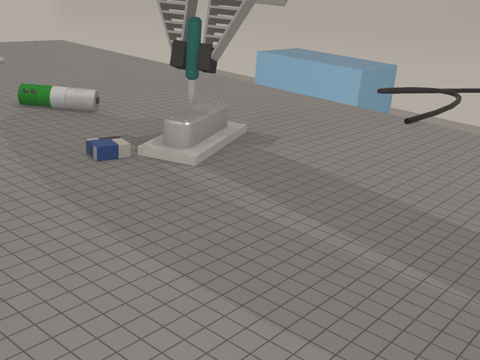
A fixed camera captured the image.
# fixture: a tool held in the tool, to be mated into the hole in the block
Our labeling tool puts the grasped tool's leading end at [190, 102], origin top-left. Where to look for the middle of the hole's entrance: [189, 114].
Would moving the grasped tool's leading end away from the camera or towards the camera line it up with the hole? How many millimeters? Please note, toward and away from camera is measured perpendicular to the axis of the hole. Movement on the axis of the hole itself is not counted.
Hard to tell from this view: probably between 11 mm towards and 2 mm away. I'd look again from closer, or from another side.
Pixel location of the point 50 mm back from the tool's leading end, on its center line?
[194, 29]
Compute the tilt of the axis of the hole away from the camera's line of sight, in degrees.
76.3°
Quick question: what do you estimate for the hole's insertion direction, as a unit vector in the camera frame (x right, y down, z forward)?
[-0.08, 0.94, 0.34]
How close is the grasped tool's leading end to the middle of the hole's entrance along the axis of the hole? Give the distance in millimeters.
8 mm
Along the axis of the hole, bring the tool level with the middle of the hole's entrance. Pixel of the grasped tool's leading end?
[190, 114]
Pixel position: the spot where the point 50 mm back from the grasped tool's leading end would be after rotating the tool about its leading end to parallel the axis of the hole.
[194, 29]
